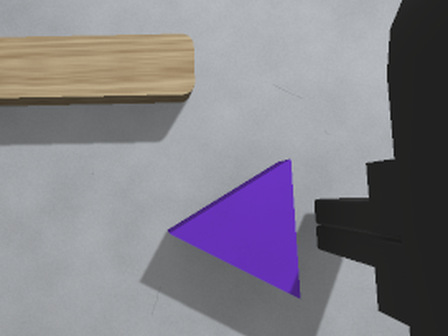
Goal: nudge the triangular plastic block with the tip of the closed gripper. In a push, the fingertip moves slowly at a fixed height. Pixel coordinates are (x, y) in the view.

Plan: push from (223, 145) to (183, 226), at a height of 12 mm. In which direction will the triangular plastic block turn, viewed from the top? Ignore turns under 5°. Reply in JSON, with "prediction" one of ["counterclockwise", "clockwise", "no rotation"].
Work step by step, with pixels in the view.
In the view, it goes mostly down.
The center of mass is at (248, 228).
The push's line passes left of the center of mass.
Pushing down, left of the center of mass, turns it counterclockwise.
Answer: {"prediction": "counterclockwise"}
